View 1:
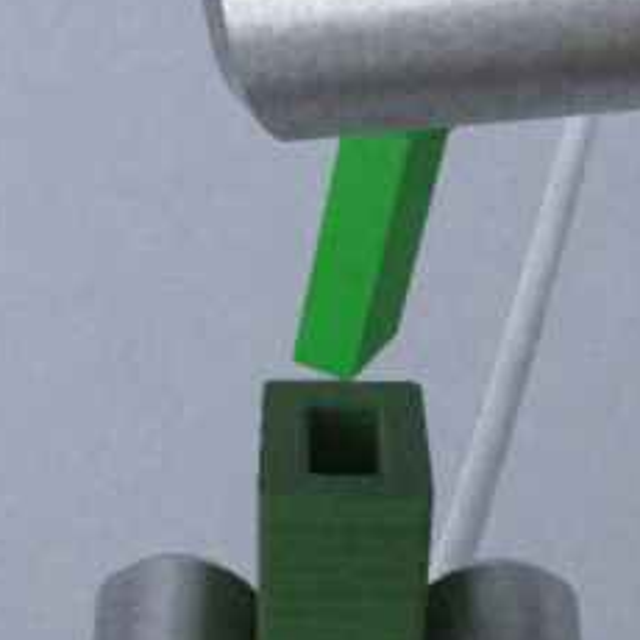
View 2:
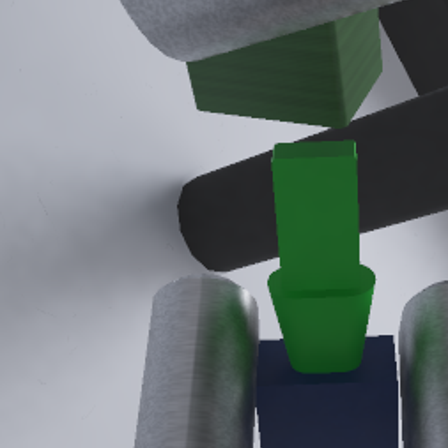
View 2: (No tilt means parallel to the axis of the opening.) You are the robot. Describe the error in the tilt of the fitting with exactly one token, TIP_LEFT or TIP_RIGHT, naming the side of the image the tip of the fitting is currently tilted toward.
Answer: TIP_RIGHT
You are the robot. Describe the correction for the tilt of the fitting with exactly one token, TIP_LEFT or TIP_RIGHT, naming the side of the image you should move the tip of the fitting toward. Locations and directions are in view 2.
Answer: TIP_LEFT
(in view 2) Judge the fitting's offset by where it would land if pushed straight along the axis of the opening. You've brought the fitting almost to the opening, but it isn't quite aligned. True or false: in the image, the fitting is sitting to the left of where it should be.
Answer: False
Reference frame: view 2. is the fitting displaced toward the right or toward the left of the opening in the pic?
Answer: toward the right
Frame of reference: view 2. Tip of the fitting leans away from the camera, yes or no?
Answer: Yes
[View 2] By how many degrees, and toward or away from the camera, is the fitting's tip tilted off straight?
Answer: 9 degrees, away from the camera.
